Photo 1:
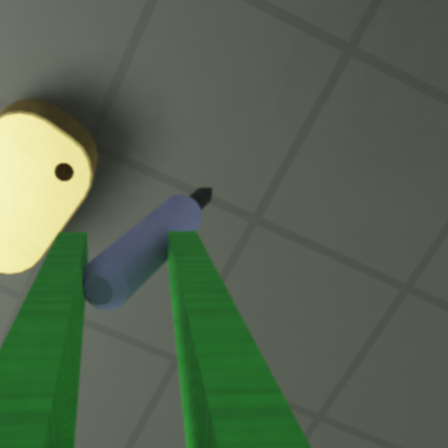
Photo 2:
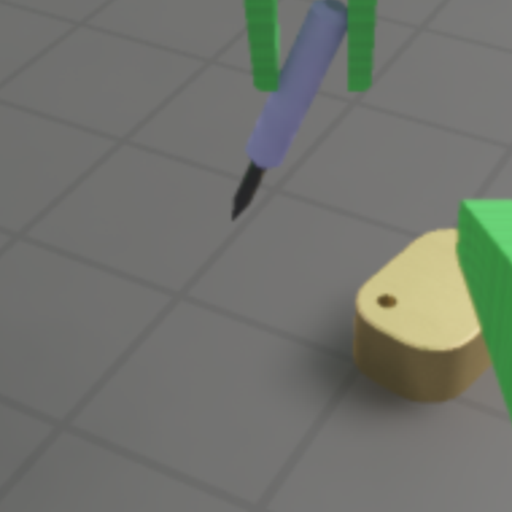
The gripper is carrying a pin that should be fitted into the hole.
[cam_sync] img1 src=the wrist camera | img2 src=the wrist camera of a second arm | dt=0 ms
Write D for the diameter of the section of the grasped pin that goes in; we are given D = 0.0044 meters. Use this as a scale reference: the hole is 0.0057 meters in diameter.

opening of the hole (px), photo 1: (64, 172)
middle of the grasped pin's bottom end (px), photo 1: (211, 188)
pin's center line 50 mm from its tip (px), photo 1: (131, 260)
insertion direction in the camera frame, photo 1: [0.00, -0.42, 0.91]
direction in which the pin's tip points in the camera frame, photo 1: [0.37, -0.38, 0.85]
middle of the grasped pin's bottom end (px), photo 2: (232, 220)
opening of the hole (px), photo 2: (386, 301)
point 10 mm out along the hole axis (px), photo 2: (389, 272)
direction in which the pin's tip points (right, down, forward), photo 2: [-0.35, 0.68, 0.65]
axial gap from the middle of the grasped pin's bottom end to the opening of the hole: 2.81 cm
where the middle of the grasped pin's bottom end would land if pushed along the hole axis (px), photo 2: (234, 304)
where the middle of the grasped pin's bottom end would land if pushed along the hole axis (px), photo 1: (204, 159)

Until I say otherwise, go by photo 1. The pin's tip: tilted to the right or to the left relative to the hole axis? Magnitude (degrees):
right, 21 deg

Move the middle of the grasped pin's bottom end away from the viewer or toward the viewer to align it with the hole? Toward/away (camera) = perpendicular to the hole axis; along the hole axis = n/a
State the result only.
away

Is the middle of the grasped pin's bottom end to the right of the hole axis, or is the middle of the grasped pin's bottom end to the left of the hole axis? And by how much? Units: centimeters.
right, 3.90 cm

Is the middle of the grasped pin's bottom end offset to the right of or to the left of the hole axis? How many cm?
right, 3.90 cm

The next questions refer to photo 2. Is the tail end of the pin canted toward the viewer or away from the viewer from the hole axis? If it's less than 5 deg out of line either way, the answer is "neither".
neither

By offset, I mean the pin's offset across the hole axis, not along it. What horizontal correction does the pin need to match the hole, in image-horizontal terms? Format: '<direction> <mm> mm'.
right 39.7 mm

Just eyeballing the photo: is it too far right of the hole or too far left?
It's too far left.
